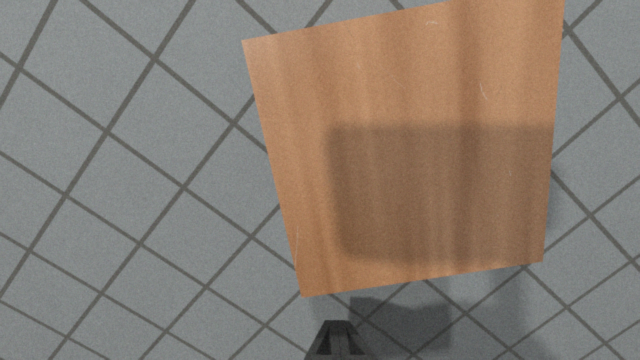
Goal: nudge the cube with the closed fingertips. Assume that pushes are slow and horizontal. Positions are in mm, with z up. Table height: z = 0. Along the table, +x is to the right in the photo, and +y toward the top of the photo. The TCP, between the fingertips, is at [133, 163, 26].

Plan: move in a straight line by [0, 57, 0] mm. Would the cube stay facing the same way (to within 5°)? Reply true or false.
false

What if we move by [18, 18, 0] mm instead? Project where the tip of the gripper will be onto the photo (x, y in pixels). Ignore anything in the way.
[384, 296]
